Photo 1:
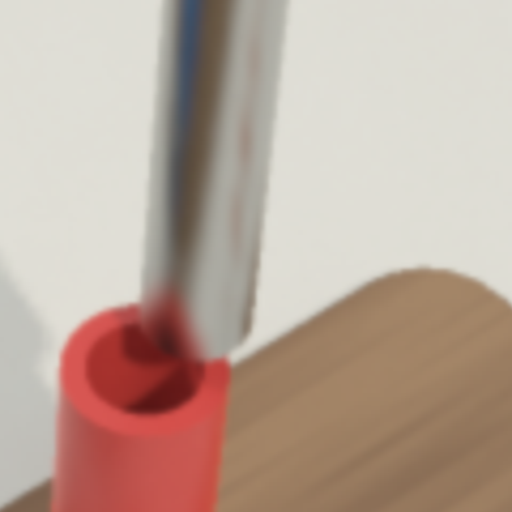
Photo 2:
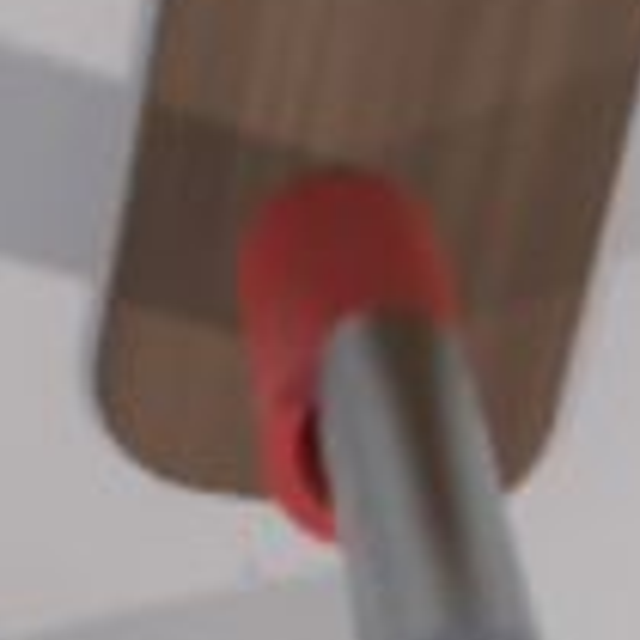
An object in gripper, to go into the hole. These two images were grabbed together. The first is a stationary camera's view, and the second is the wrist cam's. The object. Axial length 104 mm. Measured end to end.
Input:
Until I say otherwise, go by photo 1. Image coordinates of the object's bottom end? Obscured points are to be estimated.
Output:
(195,323)
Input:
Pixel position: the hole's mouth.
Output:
(144,368)
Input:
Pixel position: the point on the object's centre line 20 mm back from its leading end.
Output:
(210,158)
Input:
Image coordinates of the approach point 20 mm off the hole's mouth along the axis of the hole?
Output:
(157,205)
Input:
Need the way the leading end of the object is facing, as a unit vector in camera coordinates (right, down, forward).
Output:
[-0.02, 0.62, 0.79]
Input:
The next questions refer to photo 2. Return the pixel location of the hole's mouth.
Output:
(373,447)
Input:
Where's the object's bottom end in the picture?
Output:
(388,371)
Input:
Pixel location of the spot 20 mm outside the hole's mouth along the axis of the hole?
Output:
(401,584)
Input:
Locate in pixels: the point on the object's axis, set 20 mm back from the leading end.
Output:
(418,504)
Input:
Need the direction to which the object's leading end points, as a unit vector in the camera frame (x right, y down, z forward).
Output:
[0.00, -0.55, 0.84]
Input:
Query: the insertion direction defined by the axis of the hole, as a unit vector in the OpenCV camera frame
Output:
[0.00, -0.55, 0.84]
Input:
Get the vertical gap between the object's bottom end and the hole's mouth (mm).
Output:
1 mm
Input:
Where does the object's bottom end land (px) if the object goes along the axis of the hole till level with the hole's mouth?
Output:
(386,363)
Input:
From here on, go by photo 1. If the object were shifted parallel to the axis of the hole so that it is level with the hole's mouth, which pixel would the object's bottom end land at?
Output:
(194,334)
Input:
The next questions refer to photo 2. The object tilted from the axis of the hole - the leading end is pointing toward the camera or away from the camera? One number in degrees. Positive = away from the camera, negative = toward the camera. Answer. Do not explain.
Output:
0
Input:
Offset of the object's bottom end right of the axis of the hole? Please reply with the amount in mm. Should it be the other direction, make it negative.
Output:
+2
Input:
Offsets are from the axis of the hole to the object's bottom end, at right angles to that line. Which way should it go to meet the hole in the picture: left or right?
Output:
Left
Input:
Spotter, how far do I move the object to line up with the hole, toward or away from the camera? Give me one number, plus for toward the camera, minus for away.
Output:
-5 mm
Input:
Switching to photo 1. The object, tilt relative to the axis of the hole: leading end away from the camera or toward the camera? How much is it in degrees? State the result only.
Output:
0 degrees
